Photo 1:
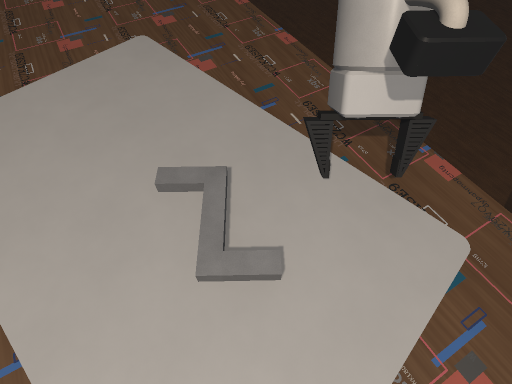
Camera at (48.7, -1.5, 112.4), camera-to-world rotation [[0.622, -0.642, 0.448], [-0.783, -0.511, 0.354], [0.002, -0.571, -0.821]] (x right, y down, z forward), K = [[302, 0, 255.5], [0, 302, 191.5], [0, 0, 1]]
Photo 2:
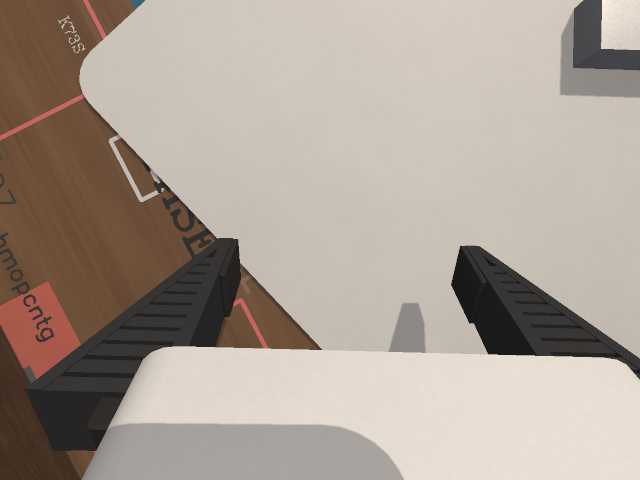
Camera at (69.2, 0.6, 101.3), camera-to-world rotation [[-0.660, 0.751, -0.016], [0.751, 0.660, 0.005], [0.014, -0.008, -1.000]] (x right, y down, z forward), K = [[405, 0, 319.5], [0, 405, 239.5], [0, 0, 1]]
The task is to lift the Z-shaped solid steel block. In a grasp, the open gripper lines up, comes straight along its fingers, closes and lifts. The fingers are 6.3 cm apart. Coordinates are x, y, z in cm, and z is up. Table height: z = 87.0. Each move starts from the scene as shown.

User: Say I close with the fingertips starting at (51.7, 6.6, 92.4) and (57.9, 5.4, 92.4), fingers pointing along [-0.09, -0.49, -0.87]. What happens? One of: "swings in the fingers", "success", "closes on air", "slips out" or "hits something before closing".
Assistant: closes on air

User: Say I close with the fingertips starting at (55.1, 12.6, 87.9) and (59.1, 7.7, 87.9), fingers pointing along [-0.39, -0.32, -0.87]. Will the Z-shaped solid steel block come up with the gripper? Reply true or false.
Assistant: true

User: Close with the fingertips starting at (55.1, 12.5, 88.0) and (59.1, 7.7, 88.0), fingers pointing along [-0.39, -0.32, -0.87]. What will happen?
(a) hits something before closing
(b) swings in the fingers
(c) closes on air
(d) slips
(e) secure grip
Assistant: e

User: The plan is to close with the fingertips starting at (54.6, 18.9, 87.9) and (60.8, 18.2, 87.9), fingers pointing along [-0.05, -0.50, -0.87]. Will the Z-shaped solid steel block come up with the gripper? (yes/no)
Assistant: no

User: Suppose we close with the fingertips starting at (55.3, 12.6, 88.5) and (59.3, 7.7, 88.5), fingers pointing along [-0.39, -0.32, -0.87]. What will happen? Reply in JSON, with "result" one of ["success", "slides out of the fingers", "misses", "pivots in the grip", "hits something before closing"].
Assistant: {"result": "success"}

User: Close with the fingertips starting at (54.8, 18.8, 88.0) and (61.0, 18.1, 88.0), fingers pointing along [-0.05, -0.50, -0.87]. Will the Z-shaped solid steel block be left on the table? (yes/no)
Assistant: yes

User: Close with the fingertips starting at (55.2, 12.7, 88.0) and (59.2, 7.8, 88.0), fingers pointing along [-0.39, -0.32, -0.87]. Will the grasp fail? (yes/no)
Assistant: no
